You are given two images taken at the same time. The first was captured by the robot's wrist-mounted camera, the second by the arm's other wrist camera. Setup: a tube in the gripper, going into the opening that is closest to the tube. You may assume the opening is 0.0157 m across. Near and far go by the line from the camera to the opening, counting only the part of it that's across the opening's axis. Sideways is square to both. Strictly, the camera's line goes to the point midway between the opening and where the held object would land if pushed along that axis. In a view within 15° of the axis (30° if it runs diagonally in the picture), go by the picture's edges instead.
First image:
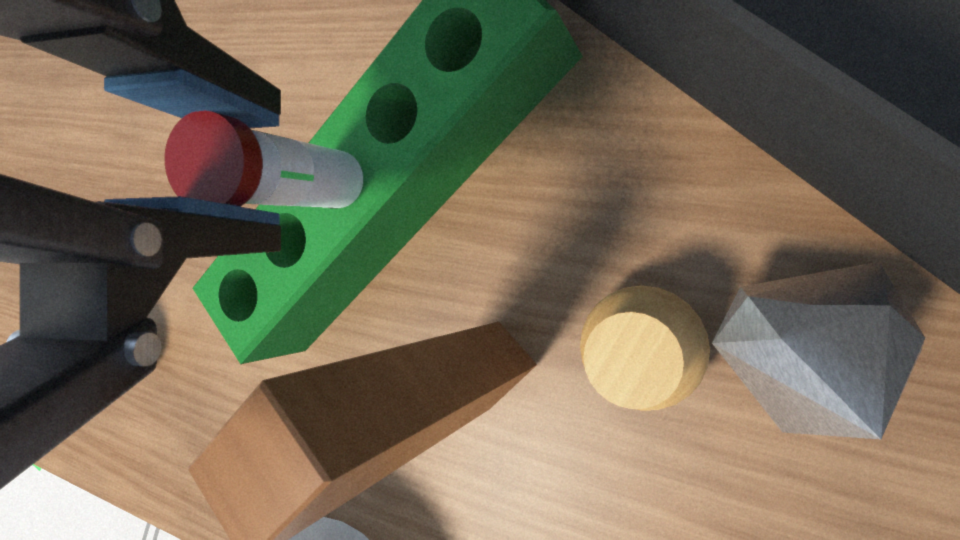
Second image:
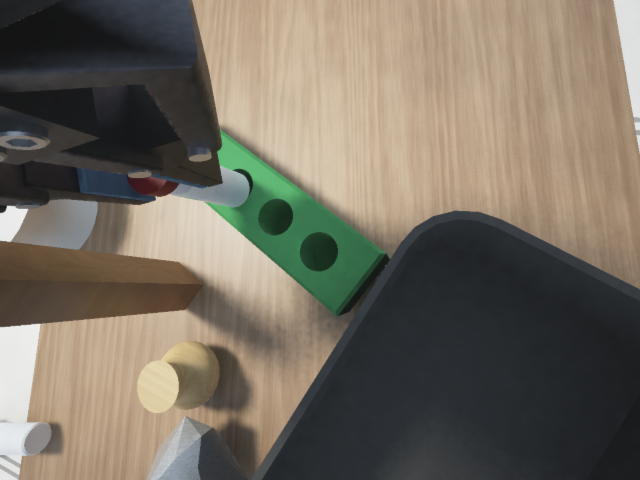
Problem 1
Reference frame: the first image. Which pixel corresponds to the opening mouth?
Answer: (334, 179)
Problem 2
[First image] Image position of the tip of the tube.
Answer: (339, 179)
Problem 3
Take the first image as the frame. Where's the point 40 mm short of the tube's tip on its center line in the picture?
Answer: (229, 164)
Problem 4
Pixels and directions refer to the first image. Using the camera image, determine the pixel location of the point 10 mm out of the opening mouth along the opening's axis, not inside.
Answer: (309, 173)
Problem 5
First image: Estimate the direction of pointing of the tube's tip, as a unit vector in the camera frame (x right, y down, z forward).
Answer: [0.29, -0.09, 0.95]
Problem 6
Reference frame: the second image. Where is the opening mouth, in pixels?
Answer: (236, 185)
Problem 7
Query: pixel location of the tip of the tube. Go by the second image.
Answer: (235, 190)
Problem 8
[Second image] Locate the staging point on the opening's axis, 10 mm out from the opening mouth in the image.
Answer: (224, 178)
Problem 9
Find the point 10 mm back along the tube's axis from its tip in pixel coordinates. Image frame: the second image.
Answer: (221, 186)
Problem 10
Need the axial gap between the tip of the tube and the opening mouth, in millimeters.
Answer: 1.1 mm
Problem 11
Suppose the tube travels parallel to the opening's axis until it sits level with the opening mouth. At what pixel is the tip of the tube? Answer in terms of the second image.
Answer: (236, 191)
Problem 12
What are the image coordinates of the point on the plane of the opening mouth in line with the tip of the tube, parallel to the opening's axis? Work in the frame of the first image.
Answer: (342, 180)
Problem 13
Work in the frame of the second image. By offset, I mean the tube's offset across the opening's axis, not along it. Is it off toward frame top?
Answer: No
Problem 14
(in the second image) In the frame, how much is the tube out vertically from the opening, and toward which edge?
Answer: 2.0 mm, toward the bottom edge
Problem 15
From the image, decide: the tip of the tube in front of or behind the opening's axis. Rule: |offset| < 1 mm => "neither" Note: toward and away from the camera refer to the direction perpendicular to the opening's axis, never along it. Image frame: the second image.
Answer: In front
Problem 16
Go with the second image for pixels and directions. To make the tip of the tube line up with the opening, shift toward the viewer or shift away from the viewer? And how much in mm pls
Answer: Away, 1.4 mm
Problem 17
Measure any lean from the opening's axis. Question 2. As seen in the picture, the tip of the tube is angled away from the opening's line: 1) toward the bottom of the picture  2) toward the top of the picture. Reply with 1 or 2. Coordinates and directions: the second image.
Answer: 2
